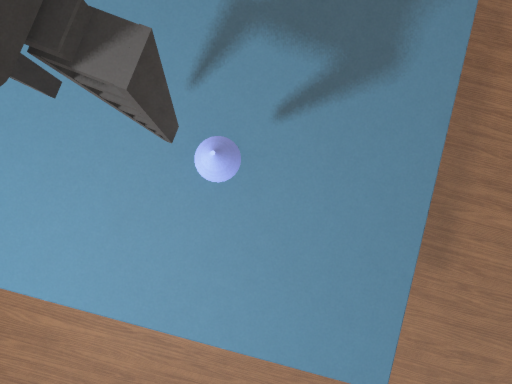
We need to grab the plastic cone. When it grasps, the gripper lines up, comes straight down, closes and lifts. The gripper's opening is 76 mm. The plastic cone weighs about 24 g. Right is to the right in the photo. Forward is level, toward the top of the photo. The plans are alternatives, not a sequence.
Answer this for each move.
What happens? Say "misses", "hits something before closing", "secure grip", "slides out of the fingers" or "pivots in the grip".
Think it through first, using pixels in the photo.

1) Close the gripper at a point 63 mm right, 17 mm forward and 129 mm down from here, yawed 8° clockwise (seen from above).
Open fingertips: (198, 115) and (261, 150)
Their height above the table: 9 mm
Way in: clear.
Between the pads: nothing. They close 4 mm to the side of it.
Answer: misses

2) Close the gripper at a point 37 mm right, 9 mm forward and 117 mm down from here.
Open fingertips: (167, 124) and (237, 151)
Their height above the table: 21 mm
Way in: clear.
The fingers overlap it by 9 mm from their tips.
They meet a corner or a slope.
That's too steep for friction to hold.
Answer: slides out of the fingers
